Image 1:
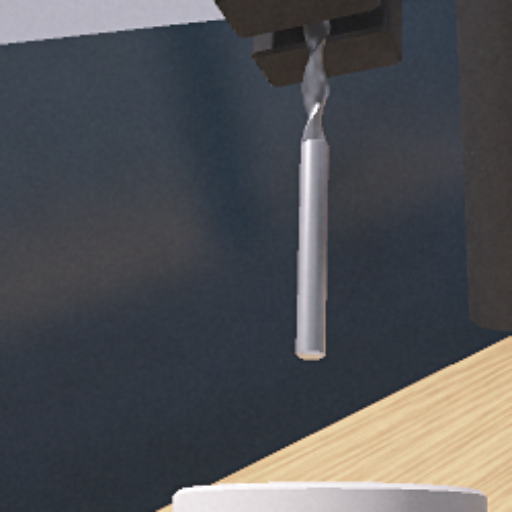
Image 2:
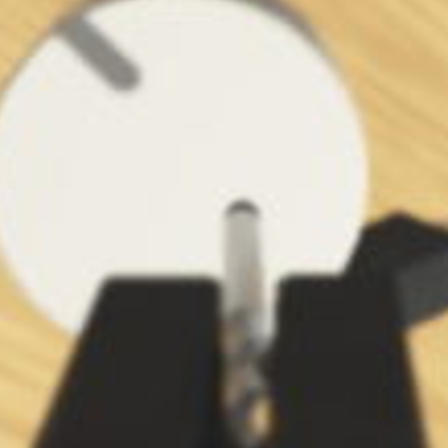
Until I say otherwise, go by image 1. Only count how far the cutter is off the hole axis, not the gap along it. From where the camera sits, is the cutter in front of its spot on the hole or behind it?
in front
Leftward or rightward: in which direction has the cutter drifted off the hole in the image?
Rightward
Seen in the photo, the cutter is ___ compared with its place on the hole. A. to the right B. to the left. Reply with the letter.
A
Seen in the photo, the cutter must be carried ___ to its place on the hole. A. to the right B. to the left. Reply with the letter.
B
